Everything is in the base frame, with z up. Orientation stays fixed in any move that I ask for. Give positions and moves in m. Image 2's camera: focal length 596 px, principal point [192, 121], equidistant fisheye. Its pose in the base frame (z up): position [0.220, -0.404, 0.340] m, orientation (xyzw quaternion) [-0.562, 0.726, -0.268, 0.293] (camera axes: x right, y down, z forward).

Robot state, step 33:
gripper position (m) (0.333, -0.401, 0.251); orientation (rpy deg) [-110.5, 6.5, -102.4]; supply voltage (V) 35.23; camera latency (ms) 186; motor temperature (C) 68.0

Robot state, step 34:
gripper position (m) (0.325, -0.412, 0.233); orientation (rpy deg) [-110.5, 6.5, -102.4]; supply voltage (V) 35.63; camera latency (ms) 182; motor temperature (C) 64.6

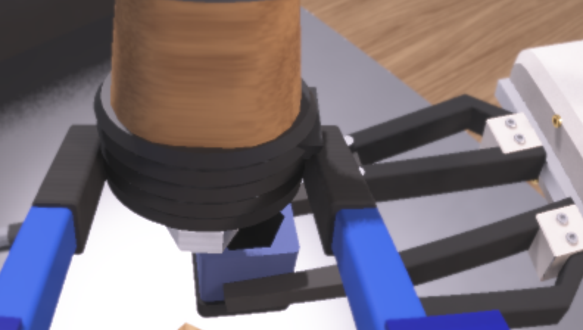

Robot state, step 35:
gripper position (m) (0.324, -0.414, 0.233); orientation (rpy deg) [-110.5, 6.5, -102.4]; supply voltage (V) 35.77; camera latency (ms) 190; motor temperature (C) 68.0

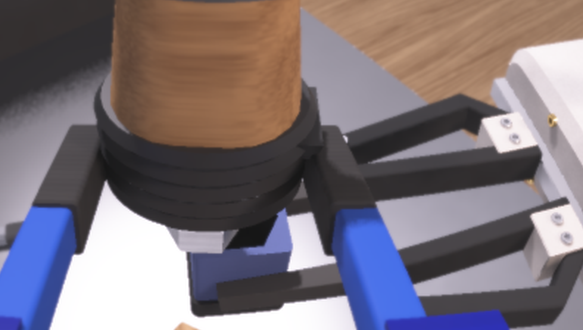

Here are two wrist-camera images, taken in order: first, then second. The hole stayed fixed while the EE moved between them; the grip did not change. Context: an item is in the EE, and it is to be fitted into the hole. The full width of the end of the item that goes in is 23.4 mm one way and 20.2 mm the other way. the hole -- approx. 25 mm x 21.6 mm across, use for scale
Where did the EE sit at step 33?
(0.333, -0.401, 0.251)
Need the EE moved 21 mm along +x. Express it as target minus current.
(0.021, 0.000, 0.000)
